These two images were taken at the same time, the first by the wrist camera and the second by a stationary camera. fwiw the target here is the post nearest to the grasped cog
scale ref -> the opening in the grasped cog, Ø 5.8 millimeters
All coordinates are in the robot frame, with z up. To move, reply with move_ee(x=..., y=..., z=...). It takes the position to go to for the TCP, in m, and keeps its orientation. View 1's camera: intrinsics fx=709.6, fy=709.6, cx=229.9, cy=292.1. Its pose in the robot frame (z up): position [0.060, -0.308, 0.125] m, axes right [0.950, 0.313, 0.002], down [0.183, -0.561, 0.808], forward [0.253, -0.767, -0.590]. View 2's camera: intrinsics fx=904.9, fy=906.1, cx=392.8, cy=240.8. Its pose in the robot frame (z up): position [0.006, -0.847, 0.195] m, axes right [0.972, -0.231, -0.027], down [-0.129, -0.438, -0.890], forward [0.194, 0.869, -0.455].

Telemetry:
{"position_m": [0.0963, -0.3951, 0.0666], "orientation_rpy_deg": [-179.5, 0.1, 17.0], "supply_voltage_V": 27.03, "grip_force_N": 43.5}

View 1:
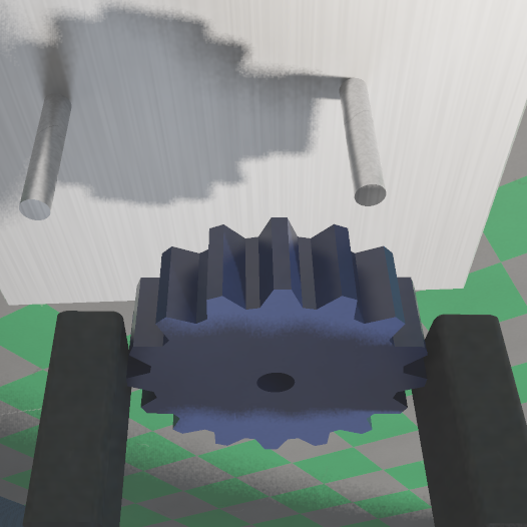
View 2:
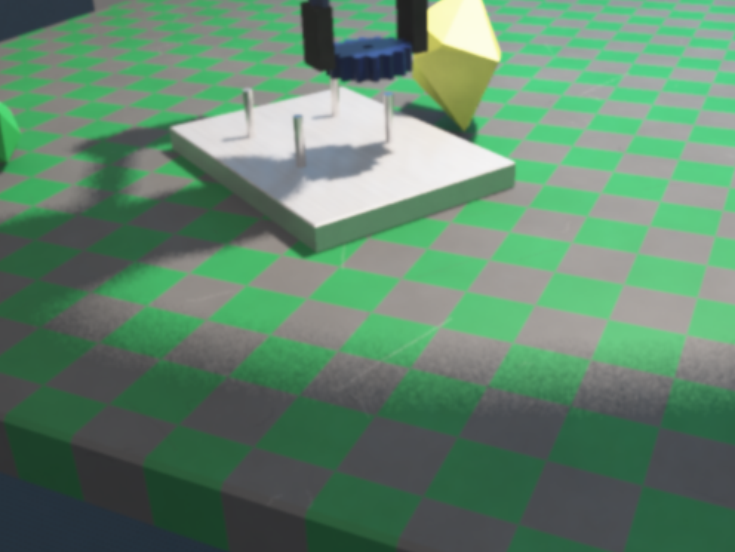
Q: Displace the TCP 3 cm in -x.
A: move_ee(x=0.0663, y=-0.3951, z=0.0666)

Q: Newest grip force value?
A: 43.5 N
